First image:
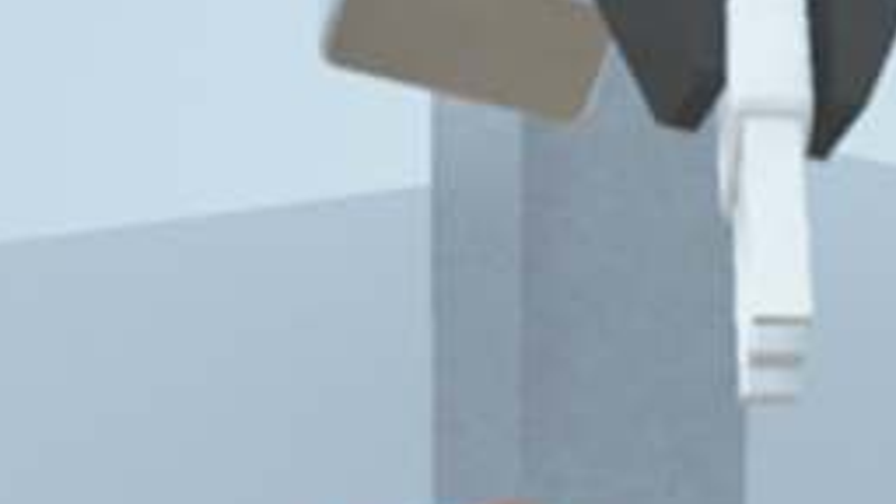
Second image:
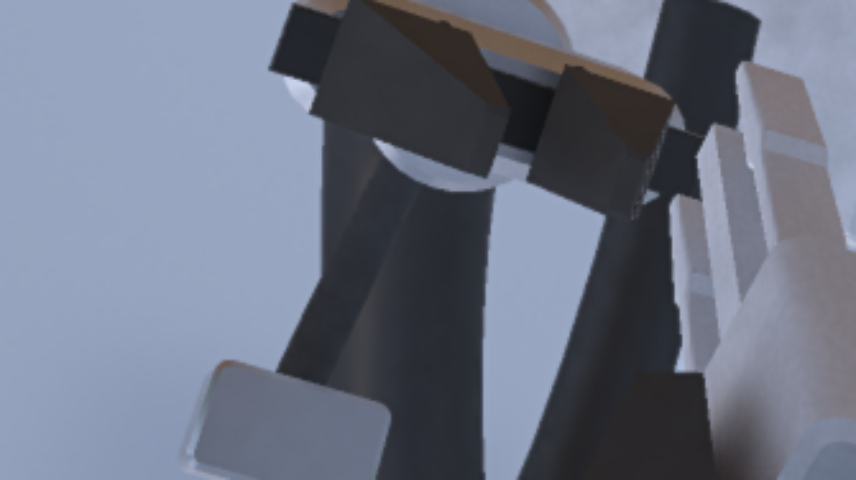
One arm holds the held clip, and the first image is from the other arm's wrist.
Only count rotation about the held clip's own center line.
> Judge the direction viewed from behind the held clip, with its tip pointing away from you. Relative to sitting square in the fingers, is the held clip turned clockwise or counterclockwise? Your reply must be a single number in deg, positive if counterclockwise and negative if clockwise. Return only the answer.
-19
